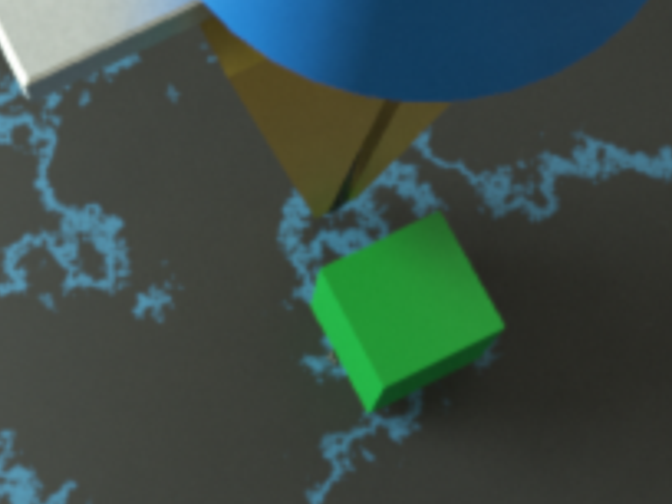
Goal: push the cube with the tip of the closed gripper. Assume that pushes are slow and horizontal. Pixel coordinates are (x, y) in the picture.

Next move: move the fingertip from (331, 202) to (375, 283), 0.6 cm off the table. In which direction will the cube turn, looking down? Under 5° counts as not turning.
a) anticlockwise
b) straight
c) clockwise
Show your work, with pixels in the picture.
In the picture, it goes mostly down.
The center of mass is at (402, 315). Projected to the push's height, it's at (398, 325).
The push's line passes through the center of mass.
Pushing down, through the center of mass, slides it with almost no turn.
Answer: b
